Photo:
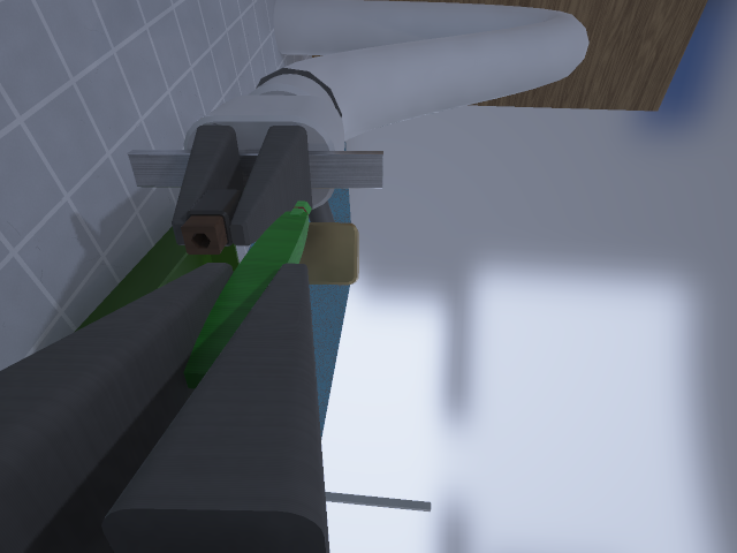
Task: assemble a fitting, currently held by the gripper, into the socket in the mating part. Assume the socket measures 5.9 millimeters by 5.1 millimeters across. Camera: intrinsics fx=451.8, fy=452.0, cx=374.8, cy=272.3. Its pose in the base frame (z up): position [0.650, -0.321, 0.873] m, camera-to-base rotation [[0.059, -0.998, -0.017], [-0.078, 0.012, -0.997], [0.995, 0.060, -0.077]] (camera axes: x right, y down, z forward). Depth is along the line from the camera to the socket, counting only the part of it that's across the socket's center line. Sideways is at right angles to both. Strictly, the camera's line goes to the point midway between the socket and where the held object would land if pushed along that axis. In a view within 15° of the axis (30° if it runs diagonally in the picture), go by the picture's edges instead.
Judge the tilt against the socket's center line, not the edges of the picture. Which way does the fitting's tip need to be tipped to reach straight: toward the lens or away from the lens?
Away from the lens, by 2.8°.

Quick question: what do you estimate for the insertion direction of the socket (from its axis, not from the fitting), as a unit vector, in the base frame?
[0.50, -0.86, -0.08]

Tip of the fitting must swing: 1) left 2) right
1

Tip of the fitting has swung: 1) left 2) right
2

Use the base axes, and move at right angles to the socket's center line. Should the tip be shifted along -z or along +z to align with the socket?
-z

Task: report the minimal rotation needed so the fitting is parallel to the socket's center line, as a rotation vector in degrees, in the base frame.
[4, 2, -1]

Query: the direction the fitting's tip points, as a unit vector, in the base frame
[0.51, -0.86, 0.00]

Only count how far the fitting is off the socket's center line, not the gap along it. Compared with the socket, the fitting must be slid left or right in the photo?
Left

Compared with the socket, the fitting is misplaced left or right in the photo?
Right

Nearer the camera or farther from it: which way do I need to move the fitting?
Farther from it.

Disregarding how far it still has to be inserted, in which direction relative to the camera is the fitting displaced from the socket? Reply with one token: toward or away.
toward

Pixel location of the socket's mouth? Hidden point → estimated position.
(200, 240)

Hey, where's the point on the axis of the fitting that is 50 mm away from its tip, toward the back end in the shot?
(241, 316)

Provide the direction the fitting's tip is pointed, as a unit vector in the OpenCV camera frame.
[0.09, -0.52, 0.85]

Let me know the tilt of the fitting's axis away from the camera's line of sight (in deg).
27.5 deg

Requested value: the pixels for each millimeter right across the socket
3.6

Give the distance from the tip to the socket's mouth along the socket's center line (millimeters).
2.4 mm

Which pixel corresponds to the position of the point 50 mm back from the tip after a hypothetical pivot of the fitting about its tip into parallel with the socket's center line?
(261, 315)

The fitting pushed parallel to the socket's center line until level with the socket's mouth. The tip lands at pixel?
(304, 204)

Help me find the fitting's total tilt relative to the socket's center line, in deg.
4.4 deg
